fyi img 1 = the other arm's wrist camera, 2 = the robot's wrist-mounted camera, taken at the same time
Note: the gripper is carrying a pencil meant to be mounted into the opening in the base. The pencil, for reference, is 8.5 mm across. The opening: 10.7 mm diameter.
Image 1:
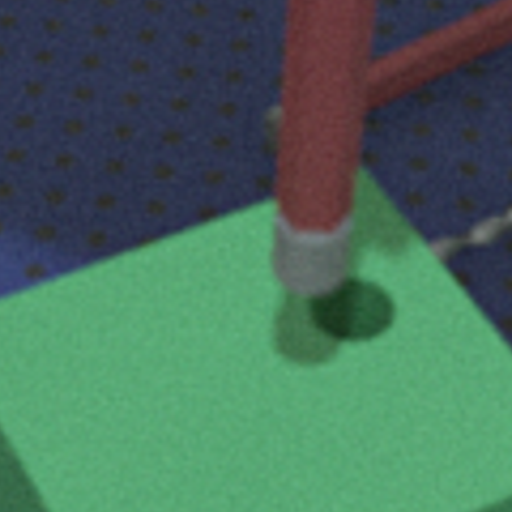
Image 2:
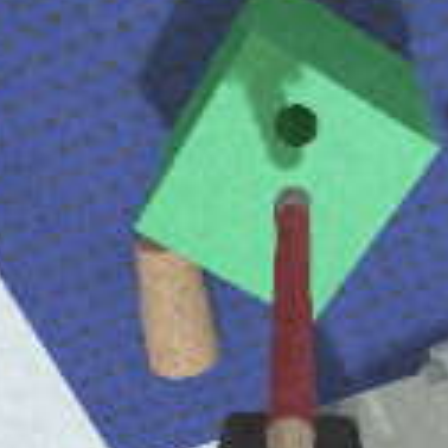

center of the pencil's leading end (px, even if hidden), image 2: (292, 201)
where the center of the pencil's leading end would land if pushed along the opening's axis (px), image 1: (301, 371)
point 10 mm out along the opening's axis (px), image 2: (295, 140)
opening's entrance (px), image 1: (351, 309)
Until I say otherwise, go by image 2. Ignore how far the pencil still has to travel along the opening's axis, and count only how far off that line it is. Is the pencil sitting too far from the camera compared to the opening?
Yes
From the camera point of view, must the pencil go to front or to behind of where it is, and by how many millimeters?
To front, 12 mm
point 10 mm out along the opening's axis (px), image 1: (357, 253)
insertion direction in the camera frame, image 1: [-0.04, 0.68, 0.73]
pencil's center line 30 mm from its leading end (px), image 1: (325, 74)
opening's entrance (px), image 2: (296, 125)
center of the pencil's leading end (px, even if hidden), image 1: (308, 272)
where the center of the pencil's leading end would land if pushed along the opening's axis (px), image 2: (294, 172)
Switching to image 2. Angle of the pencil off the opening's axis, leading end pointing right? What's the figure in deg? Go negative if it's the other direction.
-1
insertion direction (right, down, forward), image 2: [0.02, -0.51, 0.86]
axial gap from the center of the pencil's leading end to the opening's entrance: 17 mm
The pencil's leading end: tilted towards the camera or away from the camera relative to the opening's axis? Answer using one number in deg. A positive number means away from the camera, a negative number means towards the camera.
0
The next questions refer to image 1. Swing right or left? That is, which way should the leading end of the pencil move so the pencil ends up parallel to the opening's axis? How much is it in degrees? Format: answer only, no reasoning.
right, 1°
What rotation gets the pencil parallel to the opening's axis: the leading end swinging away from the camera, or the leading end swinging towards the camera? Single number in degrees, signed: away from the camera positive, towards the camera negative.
-1
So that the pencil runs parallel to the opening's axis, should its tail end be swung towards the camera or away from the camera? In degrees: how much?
away, 1°
